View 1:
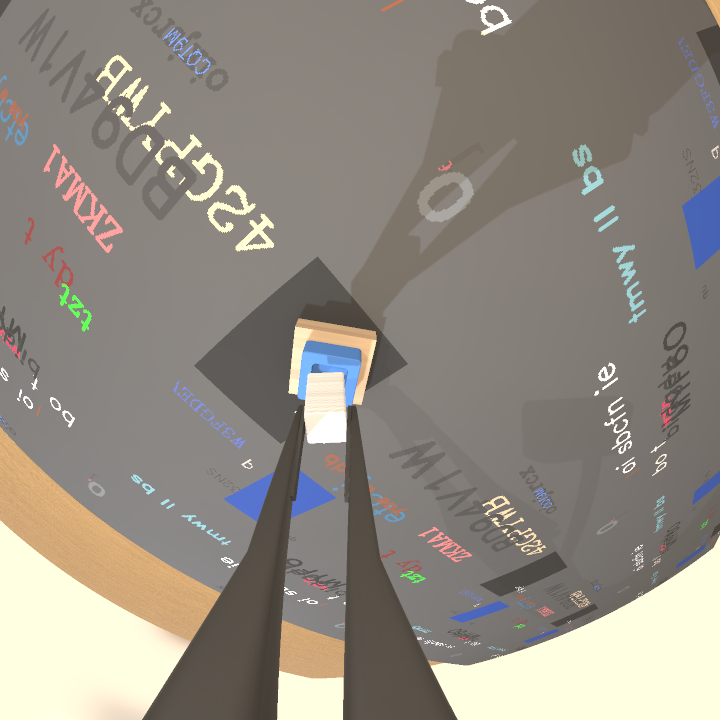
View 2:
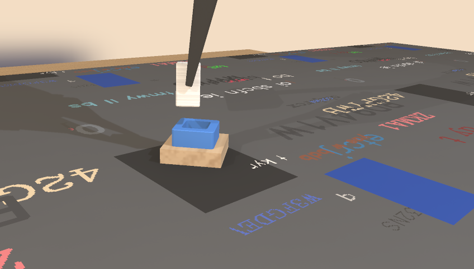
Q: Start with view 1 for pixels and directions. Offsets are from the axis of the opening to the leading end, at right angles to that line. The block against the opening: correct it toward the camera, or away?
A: away

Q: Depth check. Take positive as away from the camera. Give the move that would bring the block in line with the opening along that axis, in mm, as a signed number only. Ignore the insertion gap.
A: +5.7

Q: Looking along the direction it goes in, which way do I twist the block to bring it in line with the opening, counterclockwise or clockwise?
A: Twist it 11° clockwise.

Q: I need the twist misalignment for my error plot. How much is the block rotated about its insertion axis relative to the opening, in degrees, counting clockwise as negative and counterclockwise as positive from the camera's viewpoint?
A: 11°

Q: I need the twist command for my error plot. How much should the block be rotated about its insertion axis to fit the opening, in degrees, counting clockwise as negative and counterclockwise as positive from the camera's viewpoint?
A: -11°

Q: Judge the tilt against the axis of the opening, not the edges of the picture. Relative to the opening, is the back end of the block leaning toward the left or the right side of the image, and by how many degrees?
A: Toward the right side, 5 degrees
